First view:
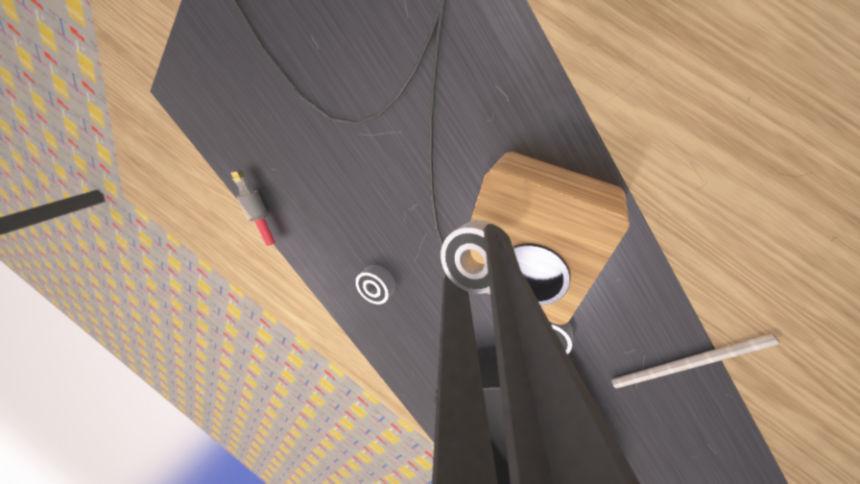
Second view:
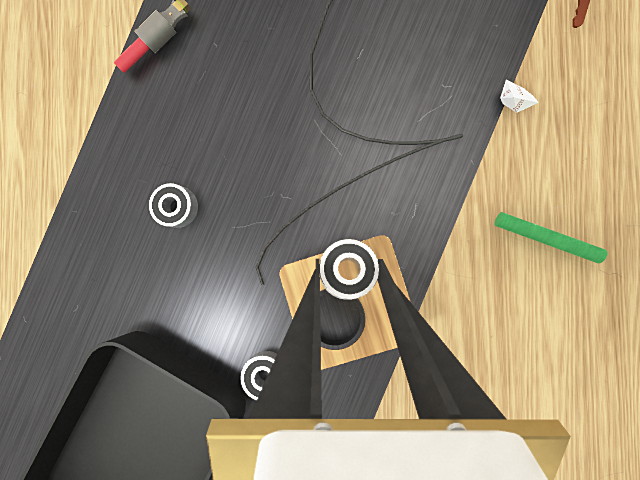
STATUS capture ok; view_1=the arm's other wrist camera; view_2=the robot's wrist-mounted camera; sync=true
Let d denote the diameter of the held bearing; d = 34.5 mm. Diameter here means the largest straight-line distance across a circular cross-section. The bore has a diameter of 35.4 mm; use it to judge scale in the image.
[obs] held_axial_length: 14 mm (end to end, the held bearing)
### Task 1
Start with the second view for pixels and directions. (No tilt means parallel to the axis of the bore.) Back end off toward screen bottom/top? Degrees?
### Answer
Toward screen top, 9°
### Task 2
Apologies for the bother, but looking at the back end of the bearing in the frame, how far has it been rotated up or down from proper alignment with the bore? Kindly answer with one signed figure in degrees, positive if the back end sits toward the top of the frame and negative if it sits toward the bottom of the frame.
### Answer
+9°
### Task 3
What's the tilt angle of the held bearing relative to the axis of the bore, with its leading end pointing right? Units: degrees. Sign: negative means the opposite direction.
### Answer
-5
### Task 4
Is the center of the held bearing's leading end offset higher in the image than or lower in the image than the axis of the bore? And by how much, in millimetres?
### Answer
higher, 34 mm
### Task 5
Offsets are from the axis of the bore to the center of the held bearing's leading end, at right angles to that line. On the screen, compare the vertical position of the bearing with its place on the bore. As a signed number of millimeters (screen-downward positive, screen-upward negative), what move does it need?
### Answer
+34 mm
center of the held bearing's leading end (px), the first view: [482, 252]
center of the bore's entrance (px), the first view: [531, 277]
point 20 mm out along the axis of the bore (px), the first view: [525, 297]
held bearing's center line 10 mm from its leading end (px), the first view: [474, 258]
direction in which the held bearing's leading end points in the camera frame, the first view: [0.49, -0.31, 0.81]
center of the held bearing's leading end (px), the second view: [347, 271]
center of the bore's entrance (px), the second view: [334, 319]
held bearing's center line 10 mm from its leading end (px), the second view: [348, 269]
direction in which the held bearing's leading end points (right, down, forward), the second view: [-0.01, 0.19, 0.98]
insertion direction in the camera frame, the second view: [0.07, 0.04, 1.00]
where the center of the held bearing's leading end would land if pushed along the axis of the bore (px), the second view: [347, 269]
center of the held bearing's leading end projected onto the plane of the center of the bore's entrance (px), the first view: [493, 232]
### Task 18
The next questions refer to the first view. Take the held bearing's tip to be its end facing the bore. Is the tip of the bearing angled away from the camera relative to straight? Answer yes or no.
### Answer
yes
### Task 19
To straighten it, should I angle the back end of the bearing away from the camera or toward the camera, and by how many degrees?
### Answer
Away from the camera, 7 degrees
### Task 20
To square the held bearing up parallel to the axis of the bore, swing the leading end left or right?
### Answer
left
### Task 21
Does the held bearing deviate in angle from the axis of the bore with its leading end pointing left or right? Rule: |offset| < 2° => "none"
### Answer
right
